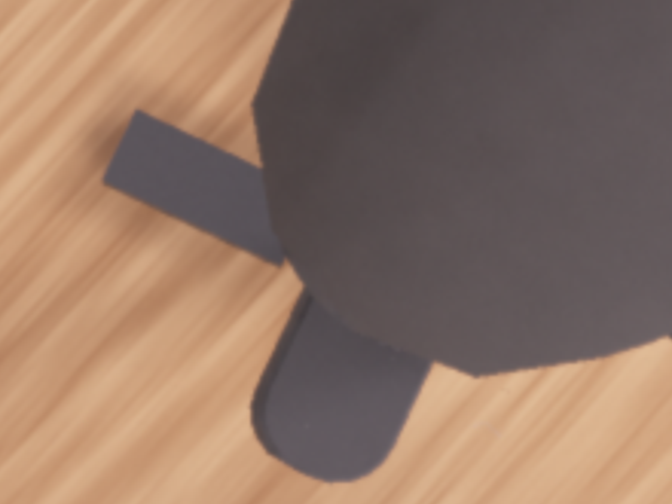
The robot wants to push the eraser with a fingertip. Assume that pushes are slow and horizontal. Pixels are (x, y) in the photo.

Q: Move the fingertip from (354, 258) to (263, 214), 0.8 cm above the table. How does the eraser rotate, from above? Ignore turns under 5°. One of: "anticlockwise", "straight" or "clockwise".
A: straight
